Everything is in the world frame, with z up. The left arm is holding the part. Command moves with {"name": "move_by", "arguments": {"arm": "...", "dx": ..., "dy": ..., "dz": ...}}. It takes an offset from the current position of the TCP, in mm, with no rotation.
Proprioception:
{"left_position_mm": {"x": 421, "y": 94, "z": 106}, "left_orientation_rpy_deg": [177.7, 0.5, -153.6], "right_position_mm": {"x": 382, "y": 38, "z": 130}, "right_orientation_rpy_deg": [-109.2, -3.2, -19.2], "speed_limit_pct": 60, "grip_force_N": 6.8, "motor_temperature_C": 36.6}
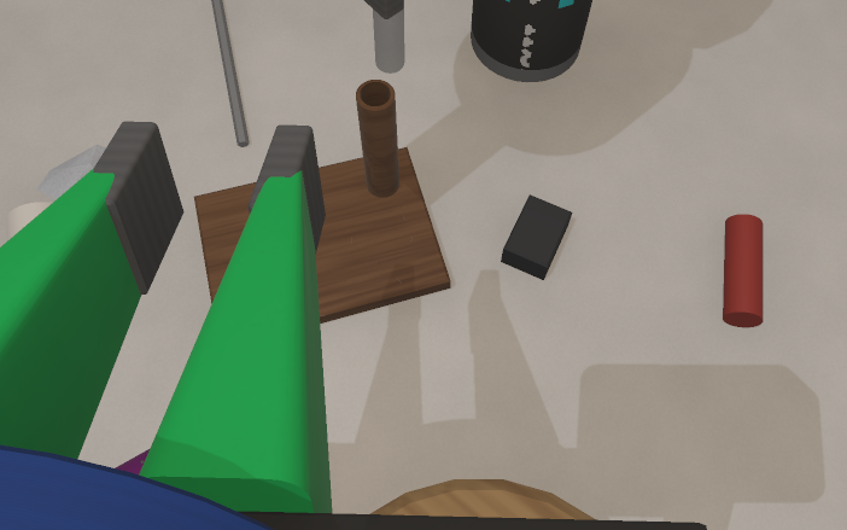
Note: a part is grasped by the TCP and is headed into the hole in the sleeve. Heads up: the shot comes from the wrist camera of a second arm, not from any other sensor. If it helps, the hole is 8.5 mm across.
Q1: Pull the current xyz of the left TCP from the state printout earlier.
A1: {"x": 421, "y": 94, "z": 106}

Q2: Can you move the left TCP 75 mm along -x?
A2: {"name": "move_by", "arguments": {"arm": "left", "dx": -75, "dy": 0, "dz": 0}}

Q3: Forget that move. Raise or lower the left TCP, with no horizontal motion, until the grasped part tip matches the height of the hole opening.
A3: {"name": "move_by", "arguments": {"arm": "left", "dx": 0, "dy": 0, "dz": -19}}
